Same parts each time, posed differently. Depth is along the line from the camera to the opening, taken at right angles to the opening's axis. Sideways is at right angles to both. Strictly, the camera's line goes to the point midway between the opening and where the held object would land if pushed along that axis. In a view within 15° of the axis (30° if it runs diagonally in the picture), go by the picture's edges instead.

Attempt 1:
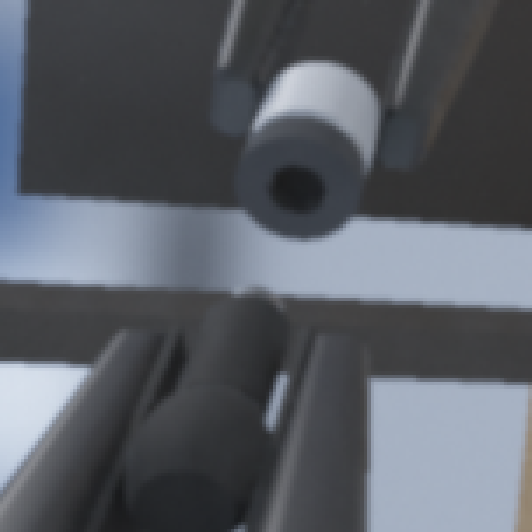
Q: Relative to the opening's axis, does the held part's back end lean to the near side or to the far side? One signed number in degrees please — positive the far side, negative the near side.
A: -9
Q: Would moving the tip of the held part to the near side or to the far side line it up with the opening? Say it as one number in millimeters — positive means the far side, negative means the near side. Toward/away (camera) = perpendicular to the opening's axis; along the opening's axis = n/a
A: 0.0
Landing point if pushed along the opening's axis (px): (296, 189)

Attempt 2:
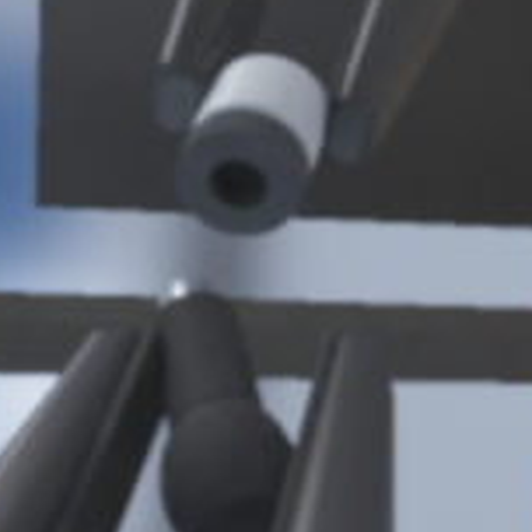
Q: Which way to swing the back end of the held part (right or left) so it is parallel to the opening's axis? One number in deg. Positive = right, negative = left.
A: -20
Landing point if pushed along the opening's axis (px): (237, 184)

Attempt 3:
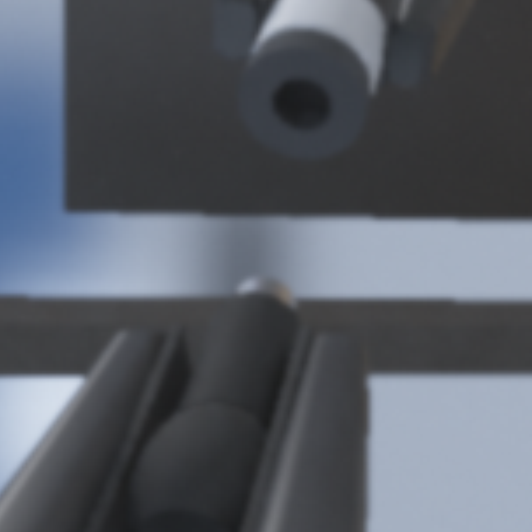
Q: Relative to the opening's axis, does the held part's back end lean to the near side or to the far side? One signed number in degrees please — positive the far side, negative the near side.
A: 0
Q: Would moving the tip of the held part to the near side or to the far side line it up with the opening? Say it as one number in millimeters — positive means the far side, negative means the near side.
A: -10.1
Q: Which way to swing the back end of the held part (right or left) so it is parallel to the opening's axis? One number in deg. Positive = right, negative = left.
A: 0
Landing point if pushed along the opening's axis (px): (308, 171)

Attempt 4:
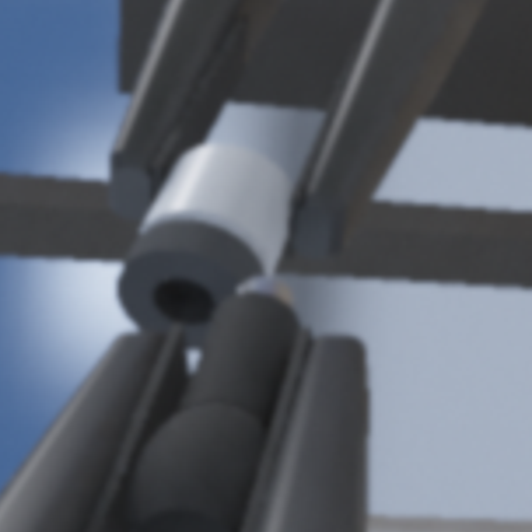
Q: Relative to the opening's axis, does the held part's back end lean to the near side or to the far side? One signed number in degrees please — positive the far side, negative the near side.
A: -6
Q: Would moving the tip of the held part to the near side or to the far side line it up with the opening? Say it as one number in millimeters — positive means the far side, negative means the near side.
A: +9.0
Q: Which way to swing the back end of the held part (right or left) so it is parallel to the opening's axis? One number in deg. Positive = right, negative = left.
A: -2
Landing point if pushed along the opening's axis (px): (273, 280)

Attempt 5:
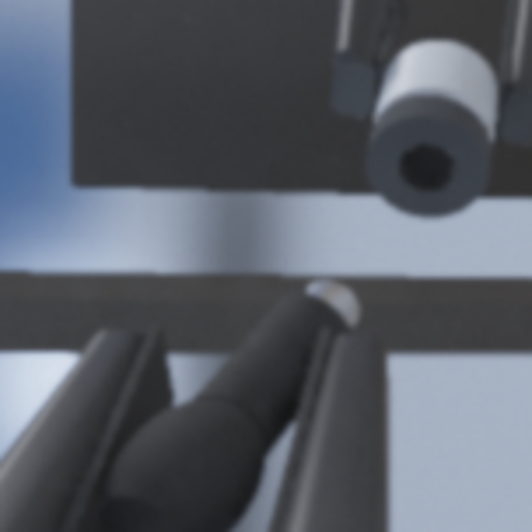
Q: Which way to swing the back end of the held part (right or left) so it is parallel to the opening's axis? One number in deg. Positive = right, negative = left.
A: +19
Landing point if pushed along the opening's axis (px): (367, 167)

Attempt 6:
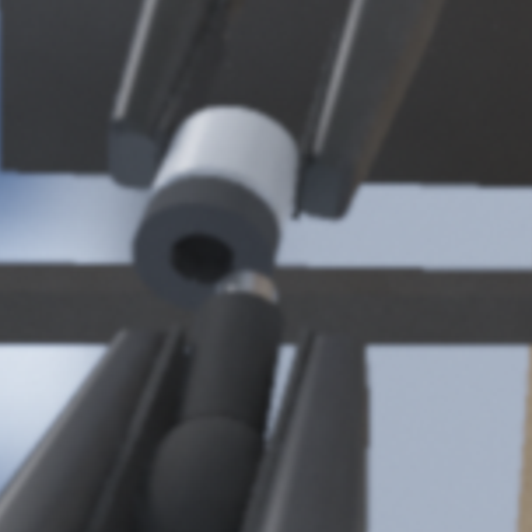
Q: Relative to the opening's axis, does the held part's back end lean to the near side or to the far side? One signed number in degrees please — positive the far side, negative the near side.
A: +3
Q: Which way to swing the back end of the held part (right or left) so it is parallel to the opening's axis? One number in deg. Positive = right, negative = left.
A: -4
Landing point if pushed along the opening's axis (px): (256, 260)

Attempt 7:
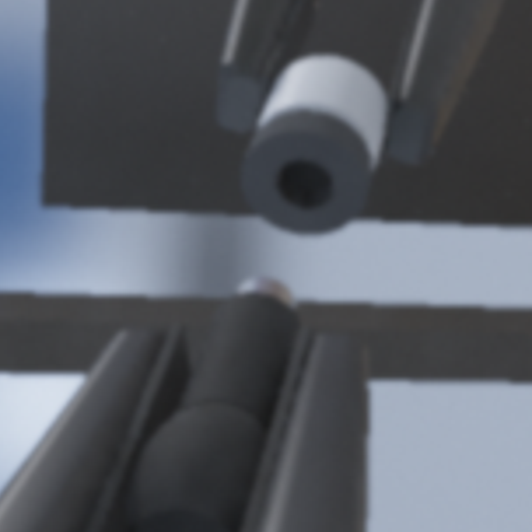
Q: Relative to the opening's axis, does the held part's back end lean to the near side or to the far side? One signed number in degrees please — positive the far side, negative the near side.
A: 0
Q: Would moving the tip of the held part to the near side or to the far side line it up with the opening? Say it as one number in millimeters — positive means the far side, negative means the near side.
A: 0.0
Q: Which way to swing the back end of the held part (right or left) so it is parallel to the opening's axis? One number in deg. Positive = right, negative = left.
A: 0
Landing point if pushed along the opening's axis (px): (304, 184)

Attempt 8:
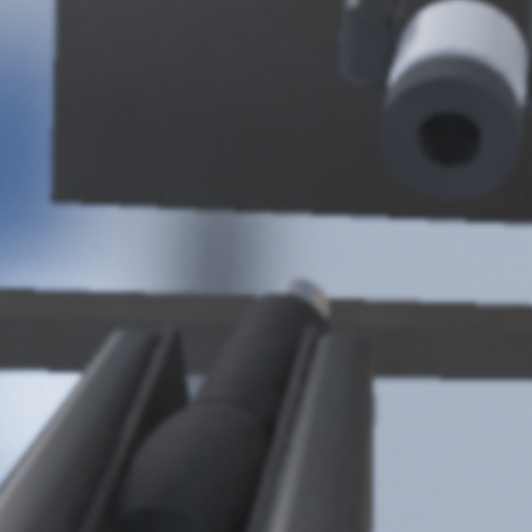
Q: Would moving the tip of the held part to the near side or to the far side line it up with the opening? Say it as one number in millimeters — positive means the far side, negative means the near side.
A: -20.4
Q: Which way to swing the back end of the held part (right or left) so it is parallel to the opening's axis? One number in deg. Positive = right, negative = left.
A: +9
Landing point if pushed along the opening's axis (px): (318, 247)
